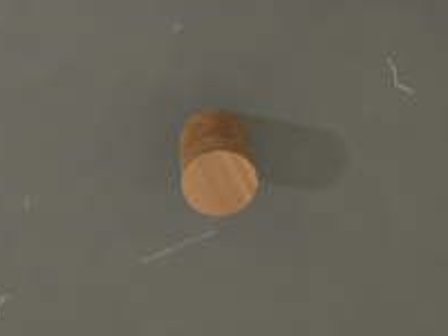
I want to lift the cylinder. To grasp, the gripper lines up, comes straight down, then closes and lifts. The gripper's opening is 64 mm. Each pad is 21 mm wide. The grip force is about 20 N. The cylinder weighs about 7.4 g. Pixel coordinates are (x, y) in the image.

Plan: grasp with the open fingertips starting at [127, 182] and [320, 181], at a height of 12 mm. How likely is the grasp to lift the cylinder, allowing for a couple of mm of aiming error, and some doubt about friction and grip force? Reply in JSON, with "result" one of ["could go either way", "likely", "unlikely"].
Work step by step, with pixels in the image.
Way in: clear.
The fingers overlap it by 17 mm from their tips.
Width at the pads: 22 mm
Once gripped, the pads press on it head-on.
Weight: about 7.4 g
Center of mass: [216, 161], 6 mm horizontally from the middle of where it's gripped
The pads can hold that.
Answer: {"result": "likely"}
